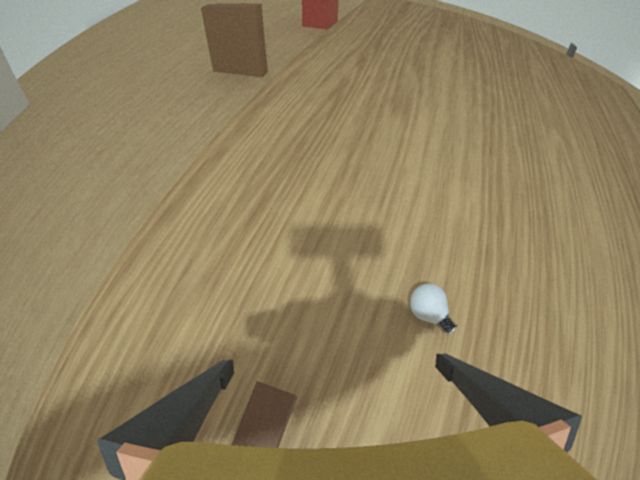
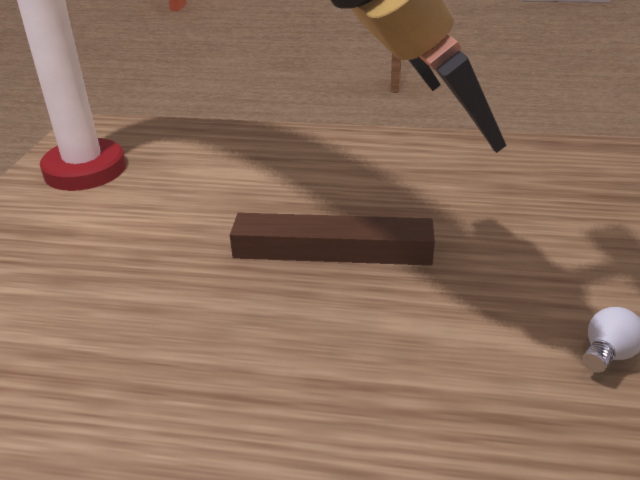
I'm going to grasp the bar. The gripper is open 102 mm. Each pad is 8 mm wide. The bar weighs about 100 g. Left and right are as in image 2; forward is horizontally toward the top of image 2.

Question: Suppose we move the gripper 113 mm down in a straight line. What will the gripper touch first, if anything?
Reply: Nothing
